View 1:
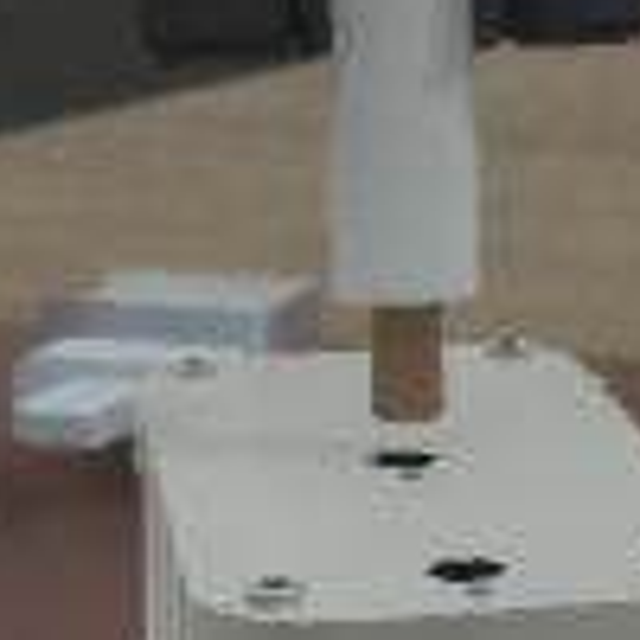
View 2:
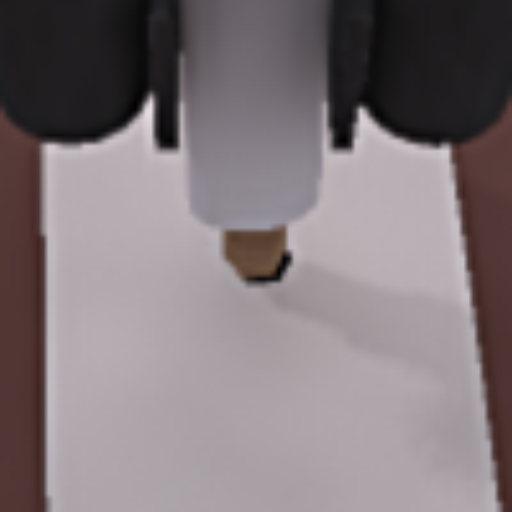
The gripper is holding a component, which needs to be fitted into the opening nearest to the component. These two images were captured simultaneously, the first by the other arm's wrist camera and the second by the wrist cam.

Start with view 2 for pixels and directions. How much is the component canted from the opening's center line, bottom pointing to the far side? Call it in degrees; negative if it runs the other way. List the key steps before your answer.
Bottom at (254, 254)
30 mm back along its center line: (255, 55)
If it were straight, that would be at (259, 44)
The difference has a component of 11.4 px to the near side
At about 10.03 px/mm, that's 11.4 / 10.03 = 1.1 mm
Its tail end leans asin(1.1 / 30) = 2° that way, so its bottom points to the far side
Final answer: 2
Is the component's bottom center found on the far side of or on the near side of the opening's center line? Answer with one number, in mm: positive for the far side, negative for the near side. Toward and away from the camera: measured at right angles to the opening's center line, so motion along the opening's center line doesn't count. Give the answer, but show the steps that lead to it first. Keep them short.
View 2: bottom at (254, 254), opening at (260, 259)
View 1: bottom at (408, 417), opening at (402, 459)
Let g be the gap along the axis, d the offset away from view 2's camera, and s the offset to the right in view 2
s ≈ -0.6 mm
In view 2 it looks 0.4 mm out along the axis: 0.54 g + 0.84 d = 0.4
In view 1 it looks 3.3 mm out along the axis: 0.97 g - 0.25 d - 0.01 s = 3.3
Solving: g = 3.0 mm, d = -1.5 mm
Final answer: -1.5
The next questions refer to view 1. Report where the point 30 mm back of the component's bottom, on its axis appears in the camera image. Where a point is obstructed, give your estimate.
(400, 30)
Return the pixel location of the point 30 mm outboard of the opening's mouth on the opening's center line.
(390, 74)
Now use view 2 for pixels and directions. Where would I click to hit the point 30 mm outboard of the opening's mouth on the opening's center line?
(267, 54)
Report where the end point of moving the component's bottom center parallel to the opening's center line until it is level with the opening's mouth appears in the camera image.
(253, 272)
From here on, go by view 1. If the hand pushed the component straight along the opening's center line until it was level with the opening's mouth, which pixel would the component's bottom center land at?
(409, 454)
